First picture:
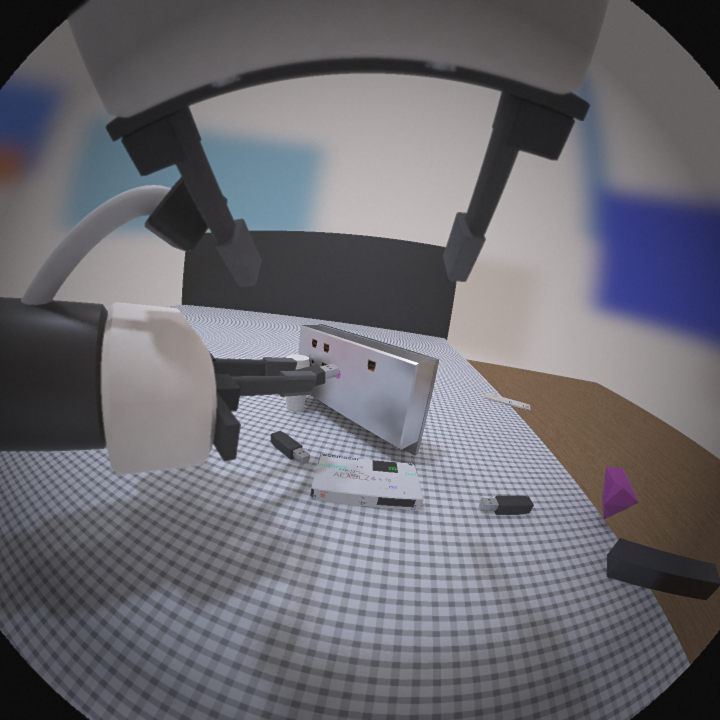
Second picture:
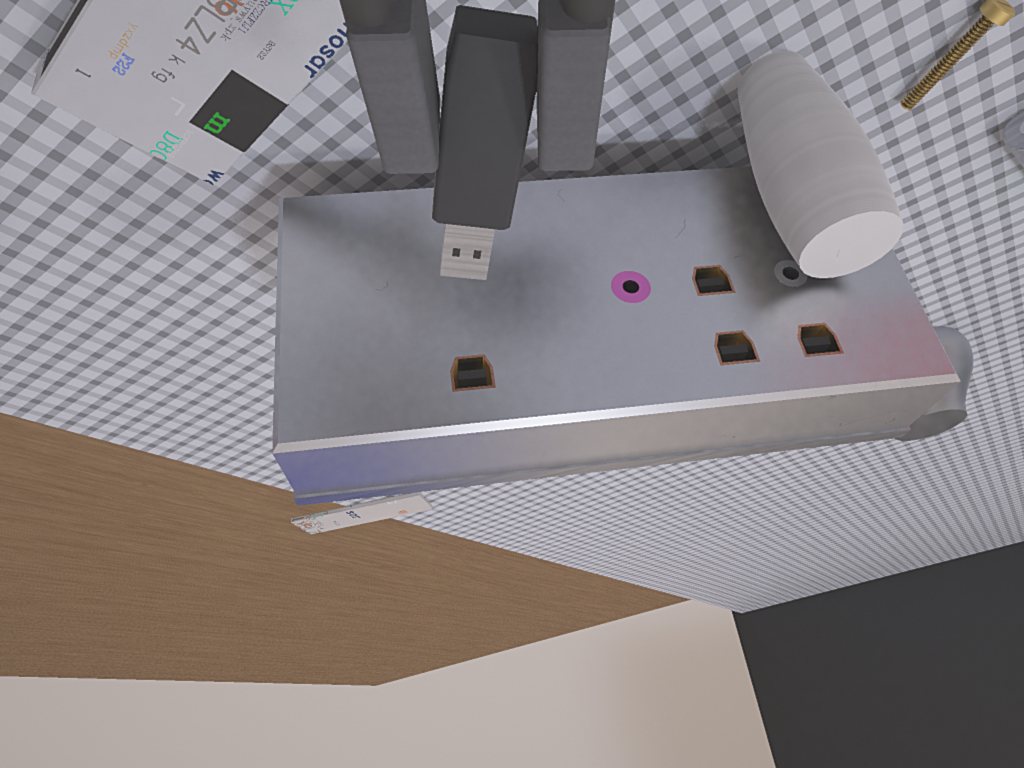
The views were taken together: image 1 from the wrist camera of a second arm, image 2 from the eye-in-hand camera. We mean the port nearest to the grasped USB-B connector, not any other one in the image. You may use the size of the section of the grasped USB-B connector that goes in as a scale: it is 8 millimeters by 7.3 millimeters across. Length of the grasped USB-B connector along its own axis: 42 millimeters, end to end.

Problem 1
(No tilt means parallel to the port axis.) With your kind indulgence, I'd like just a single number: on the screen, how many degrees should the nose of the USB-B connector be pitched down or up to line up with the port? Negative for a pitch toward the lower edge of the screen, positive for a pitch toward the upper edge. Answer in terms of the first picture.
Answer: -6°

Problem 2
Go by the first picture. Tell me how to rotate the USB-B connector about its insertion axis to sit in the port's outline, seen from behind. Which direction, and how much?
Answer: Counterclockwise, 7 degrees

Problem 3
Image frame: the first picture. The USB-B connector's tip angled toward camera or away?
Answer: toward

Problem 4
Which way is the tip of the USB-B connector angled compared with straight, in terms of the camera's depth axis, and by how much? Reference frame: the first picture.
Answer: Toward the camera, 11°

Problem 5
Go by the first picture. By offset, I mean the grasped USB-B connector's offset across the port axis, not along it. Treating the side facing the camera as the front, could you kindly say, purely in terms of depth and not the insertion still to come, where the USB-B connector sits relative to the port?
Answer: In front of it
